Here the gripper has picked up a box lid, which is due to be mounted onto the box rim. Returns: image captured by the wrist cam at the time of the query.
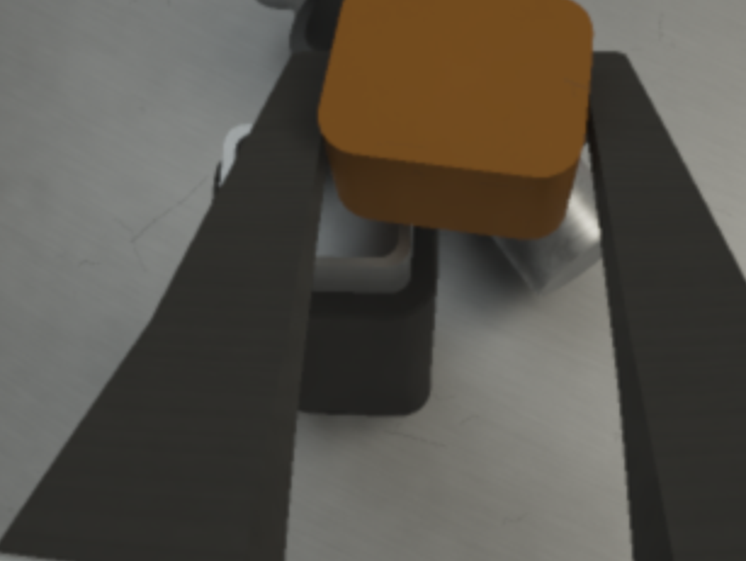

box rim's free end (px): (314, 193)

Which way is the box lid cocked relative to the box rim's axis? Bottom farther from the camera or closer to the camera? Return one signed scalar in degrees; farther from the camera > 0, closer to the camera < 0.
-3
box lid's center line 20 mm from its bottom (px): (459, 71)
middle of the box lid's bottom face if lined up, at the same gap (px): (311, 182)
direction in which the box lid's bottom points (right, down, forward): [0.00, 0.52, 0.86]

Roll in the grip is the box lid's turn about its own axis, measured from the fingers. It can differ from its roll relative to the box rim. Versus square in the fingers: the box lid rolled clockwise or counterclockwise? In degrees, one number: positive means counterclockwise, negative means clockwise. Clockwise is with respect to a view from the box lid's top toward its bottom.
-8
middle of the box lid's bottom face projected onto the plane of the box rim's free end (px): (457, 158)
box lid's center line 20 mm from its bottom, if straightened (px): (465, 78)

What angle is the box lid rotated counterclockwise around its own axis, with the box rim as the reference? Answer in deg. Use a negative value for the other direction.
-8

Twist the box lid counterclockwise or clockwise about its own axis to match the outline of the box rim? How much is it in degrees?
counterclockwise, 8°

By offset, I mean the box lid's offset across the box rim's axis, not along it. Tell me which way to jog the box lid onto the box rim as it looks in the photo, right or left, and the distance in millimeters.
Left, 19.4 millimeters

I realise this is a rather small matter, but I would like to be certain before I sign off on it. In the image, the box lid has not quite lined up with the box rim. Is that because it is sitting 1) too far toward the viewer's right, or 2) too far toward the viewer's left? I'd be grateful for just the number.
1
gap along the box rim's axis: 4.4 mm

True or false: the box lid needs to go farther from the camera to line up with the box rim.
False

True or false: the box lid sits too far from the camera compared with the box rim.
True
